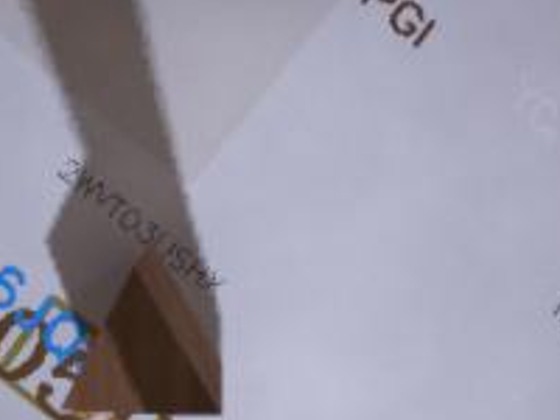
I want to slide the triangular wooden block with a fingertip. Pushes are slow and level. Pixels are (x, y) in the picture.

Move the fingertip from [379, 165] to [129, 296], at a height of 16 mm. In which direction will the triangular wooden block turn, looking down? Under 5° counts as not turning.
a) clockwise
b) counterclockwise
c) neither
b
